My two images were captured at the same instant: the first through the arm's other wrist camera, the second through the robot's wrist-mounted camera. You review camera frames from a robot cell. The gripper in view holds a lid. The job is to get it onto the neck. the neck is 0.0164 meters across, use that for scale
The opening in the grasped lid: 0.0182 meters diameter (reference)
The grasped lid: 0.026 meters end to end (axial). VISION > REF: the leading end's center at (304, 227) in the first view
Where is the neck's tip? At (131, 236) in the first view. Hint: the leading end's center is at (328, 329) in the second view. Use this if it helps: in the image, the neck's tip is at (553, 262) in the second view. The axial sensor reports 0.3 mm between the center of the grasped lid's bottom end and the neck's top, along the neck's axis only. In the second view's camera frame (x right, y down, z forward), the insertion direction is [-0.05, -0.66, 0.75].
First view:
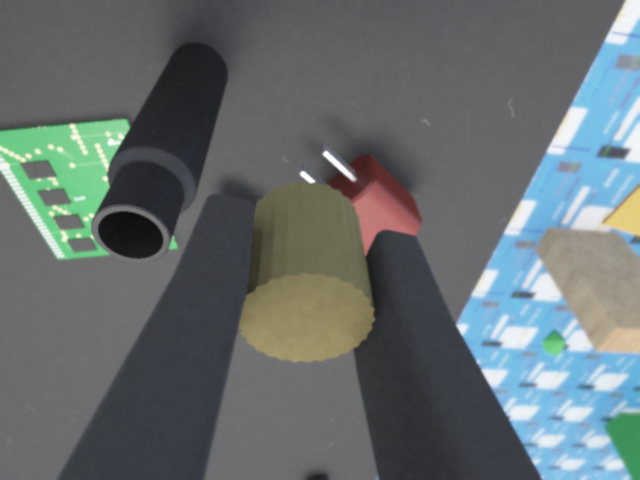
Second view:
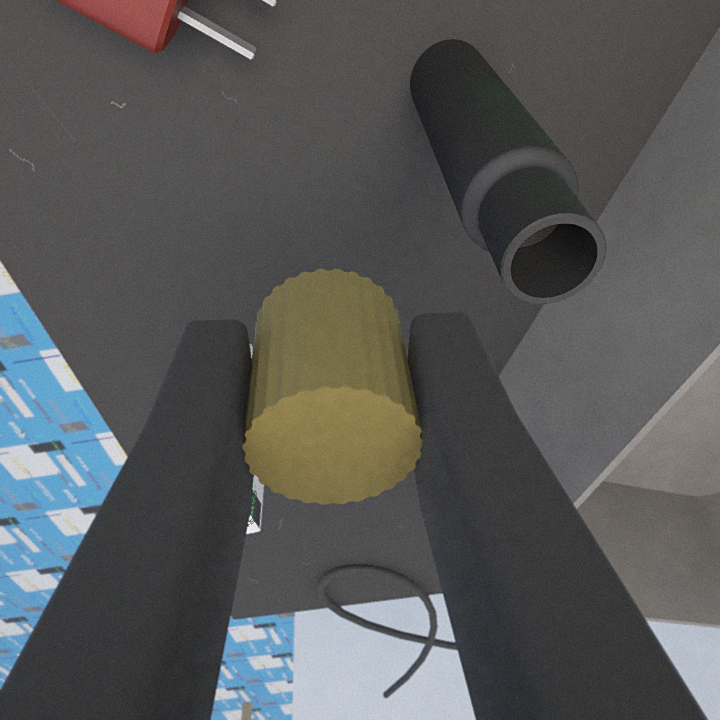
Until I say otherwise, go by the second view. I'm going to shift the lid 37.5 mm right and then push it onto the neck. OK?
Yes. It's already straight, so go ahead.
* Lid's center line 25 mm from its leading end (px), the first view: (306, 317)
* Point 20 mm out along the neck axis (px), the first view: (101, 306)
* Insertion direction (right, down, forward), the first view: [-0.05, -0.66, 0.75]
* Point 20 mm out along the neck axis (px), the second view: (601, 343)
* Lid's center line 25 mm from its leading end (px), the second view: (333, 444)
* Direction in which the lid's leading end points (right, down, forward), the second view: [-0.06, -0.66, 0.75]
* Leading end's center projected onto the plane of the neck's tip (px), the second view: (328, 329)
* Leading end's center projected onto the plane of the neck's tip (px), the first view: (304, 227)
